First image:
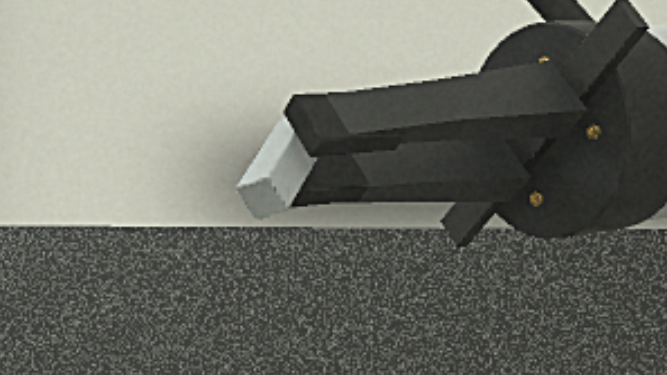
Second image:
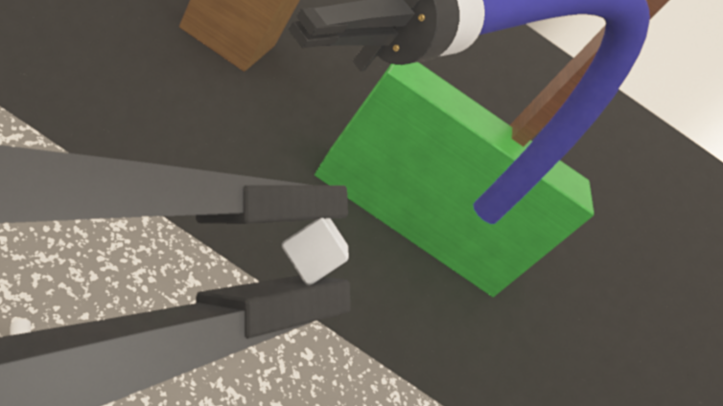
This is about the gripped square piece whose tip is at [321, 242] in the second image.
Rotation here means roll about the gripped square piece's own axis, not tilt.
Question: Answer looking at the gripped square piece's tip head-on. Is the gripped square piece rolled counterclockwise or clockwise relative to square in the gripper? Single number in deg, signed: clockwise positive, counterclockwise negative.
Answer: 31.9
